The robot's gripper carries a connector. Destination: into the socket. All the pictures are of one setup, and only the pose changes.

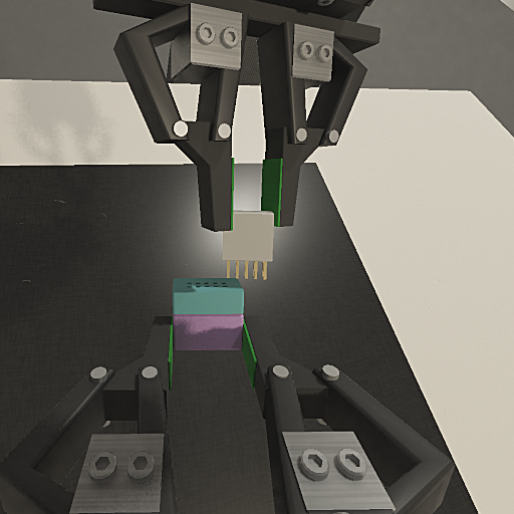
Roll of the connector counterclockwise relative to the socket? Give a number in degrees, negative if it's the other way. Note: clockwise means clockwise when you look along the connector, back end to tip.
-8
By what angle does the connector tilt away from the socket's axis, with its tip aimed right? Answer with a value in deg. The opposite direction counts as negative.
0
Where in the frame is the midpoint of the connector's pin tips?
[246, 276]
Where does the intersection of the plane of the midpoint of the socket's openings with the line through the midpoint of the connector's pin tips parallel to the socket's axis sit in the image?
[245, 285]

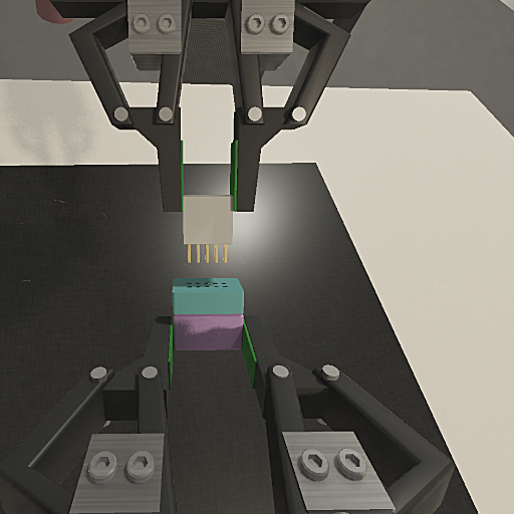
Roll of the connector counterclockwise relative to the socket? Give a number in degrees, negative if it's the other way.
0
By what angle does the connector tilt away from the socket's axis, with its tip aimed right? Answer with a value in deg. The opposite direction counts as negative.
0
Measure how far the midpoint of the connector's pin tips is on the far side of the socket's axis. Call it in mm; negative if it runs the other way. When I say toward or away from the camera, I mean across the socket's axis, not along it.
0.0
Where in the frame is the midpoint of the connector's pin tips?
[207, 260]
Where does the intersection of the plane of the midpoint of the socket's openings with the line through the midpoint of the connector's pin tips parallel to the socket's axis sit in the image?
[206, 284]

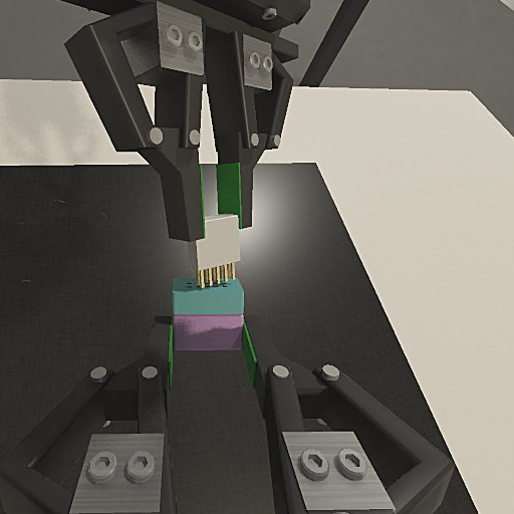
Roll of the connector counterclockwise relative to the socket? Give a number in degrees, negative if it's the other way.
25
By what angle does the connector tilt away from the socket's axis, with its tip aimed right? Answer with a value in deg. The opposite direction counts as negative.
4
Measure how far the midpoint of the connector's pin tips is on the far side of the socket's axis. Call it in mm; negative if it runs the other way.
-0.7
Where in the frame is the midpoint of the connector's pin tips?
[216, 281]
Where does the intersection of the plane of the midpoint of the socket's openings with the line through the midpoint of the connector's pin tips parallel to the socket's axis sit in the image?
[215, 285]

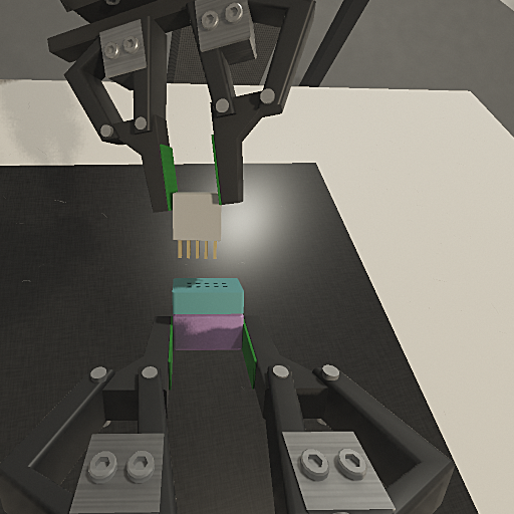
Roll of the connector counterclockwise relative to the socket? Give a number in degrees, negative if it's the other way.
-8
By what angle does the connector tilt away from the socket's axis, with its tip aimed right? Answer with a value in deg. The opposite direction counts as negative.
0
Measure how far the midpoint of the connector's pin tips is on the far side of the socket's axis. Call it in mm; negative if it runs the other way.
2.9
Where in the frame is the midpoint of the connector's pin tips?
[197, 257]
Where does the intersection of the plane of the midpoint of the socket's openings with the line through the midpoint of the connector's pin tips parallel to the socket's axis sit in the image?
[197, 282]
